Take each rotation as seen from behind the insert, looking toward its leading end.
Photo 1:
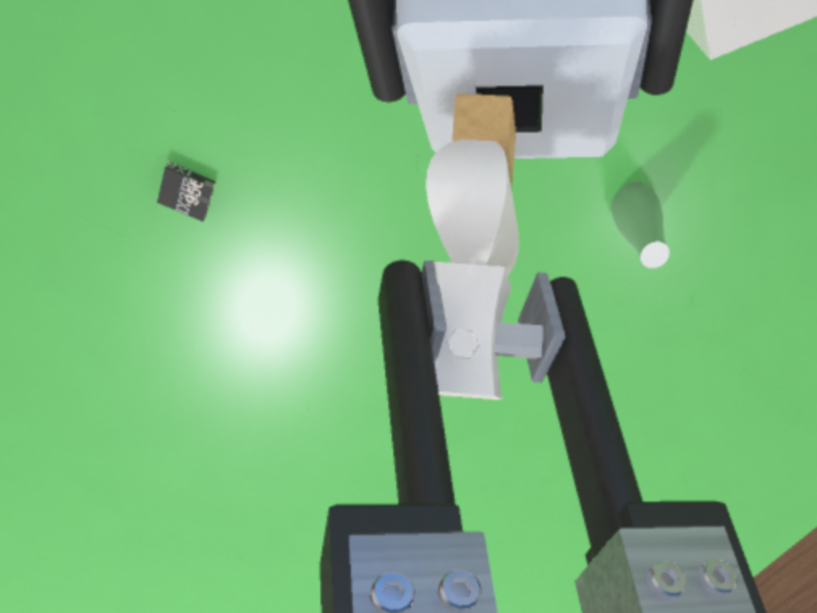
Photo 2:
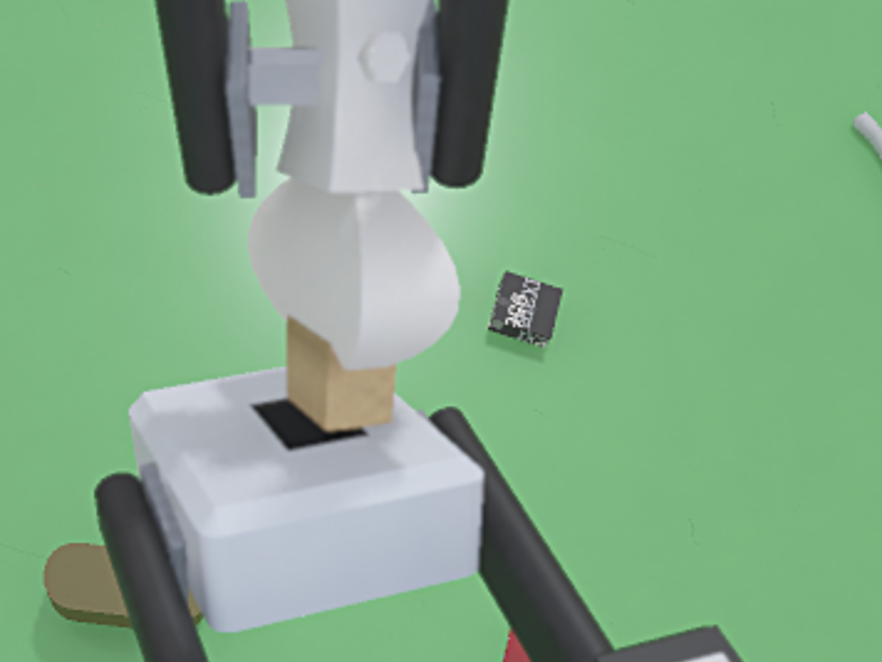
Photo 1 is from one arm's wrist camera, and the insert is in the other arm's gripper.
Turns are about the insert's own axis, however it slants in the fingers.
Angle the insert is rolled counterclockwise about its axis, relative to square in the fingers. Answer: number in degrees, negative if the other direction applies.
22.4
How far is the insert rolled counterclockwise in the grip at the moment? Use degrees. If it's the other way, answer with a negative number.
22.4
